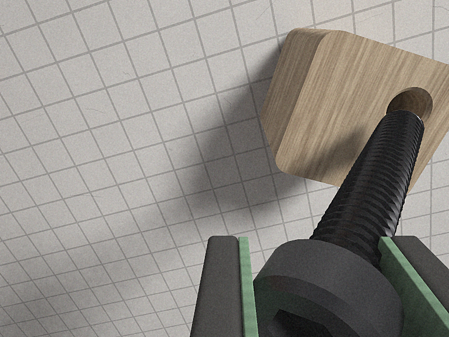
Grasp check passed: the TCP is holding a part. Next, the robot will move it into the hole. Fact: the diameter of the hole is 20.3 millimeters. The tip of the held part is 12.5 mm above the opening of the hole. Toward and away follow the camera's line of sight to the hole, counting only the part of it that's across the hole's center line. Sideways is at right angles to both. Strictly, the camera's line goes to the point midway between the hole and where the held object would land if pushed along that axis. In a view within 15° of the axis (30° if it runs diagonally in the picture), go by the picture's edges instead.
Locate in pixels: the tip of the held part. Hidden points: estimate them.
[400, 128]
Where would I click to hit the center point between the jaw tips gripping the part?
[309, 263]
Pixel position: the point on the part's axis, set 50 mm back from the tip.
[379, 176]
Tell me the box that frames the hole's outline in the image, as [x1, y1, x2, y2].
[388, 91, 428, 129]
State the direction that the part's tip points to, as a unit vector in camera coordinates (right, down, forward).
[0.56, -0.44, 0.70]
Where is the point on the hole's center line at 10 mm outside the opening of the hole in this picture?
[419, 116]
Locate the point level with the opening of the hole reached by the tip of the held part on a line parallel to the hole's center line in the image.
[388, 121]
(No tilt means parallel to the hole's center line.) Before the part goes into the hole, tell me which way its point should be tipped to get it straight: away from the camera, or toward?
Toward
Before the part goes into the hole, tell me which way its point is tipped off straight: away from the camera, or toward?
Away
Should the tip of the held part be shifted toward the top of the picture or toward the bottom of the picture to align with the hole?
up
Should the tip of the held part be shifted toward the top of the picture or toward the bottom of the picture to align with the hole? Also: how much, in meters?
up, 0.0088 m
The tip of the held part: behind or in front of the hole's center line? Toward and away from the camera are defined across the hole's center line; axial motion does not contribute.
in front
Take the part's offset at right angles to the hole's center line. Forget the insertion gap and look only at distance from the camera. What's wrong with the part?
Too close to the camera.
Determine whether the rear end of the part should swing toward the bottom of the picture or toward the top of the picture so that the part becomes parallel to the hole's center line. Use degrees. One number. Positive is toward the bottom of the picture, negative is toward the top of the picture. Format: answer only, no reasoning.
-19
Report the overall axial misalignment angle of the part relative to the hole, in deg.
35 deg
